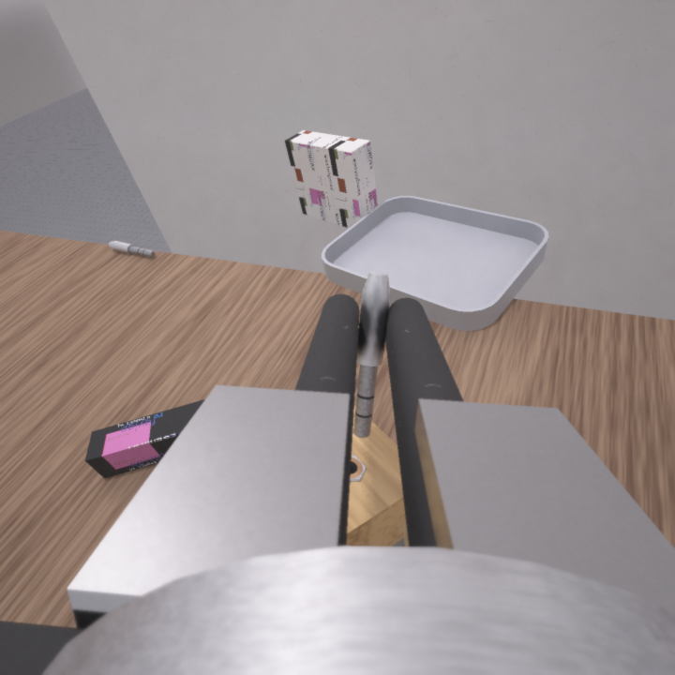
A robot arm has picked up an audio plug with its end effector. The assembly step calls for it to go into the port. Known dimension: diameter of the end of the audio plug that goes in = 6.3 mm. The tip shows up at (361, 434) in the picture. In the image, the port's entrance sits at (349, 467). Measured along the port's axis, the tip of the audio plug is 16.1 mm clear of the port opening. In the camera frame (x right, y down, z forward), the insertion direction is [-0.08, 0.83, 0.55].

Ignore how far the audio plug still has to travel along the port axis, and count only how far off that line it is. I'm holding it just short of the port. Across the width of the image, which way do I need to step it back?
To the left.
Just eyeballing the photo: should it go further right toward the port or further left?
It should go further left.
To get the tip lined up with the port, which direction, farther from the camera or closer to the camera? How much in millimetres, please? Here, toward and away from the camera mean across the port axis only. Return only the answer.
2 mm closer
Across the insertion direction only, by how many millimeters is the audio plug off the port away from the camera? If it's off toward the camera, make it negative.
+2 mm
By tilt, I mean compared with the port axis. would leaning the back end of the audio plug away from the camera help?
no
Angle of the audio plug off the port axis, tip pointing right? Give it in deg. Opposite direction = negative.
2.4
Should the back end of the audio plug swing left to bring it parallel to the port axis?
No
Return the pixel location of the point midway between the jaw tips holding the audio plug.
(372, 324)
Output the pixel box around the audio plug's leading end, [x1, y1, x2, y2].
[355, 431, 367, 438]
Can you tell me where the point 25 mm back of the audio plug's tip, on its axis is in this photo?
(367, 374)
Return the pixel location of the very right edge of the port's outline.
(357, 468)
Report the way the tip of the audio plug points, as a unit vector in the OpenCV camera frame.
[-0.07, 0.94, 0.33]
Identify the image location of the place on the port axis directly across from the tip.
(353, 438)
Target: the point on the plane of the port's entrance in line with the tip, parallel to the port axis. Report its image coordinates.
(357, 463)
